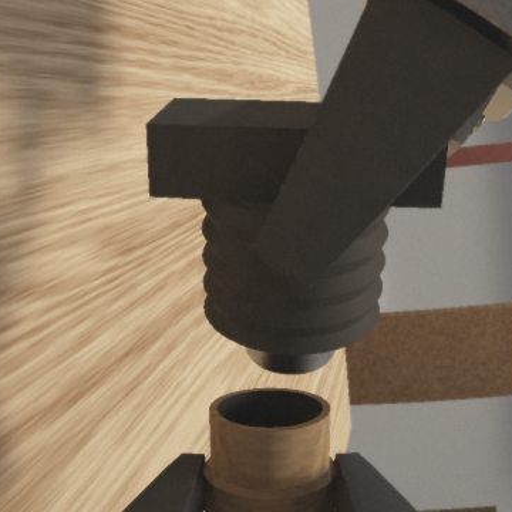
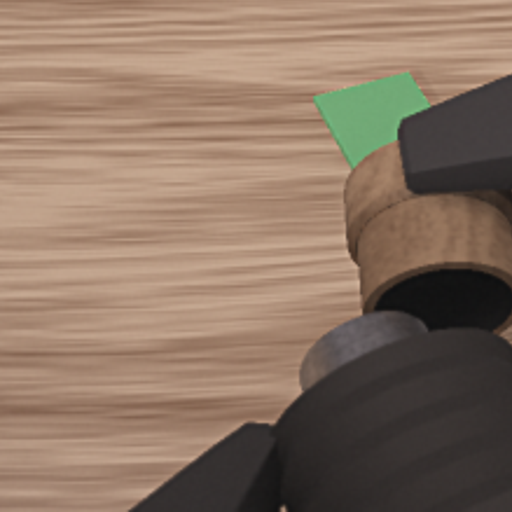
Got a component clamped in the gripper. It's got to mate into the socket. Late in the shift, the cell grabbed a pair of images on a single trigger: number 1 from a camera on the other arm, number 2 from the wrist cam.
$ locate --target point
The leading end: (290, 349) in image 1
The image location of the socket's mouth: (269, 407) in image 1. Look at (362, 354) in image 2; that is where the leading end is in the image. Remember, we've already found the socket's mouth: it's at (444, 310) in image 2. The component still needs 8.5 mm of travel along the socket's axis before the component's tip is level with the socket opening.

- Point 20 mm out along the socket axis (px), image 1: (269, 308)
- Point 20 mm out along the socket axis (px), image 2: (462, 431)
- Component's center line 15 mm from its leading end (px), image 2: (408, 441)
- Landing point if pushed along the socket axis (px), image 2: (358, 303)
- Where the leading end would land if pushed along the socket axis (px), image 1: (289, 387)
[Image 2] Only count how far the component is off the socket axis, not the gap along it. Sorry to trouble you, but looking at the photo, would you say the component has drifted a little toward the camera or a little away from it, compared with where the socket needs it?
toward
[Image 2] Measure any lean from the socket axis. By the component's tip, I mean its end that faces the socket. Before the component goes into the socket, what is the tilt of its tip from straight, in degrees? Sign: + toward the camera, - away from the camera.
-2°
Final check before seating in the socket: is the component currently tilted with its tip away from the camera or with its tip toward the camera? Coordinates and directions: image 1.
It is tilted with its tip 19° away from the camera.
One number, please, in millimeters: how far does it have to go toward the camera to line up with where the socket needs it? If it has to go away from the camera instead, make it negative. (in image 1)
+12 mm
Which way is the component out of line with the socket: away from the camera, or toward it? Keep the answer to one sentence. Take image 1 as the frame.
It is out of line away from the camera.
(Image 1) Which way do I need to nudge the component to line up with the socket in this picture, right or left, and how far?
Left, 4 mm
